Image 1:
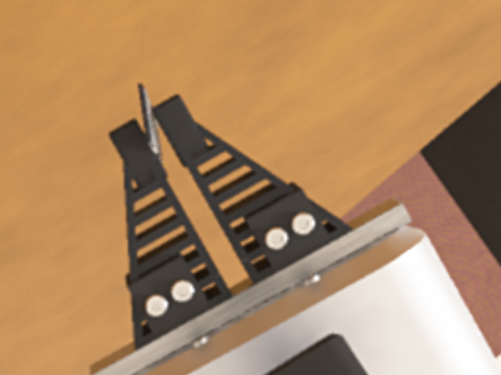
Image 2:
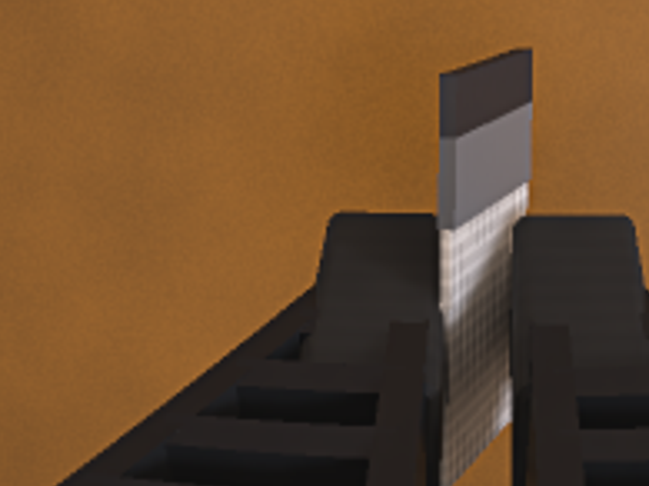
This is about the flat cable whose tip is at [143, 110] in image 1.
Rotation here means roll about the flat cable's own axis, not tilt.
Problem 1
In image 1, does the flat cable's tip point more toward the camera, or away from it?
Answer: Toward

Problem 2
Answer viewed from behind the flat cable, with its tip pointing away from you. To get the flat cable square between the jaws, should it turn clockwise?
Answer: Yes

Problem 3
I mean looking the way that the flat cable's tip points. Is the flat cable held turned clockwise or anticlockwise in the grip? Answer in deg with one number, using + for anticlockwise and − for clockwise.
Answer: 20

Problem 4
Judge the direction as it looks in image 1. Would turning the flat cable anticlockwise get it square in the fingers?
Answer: Yes
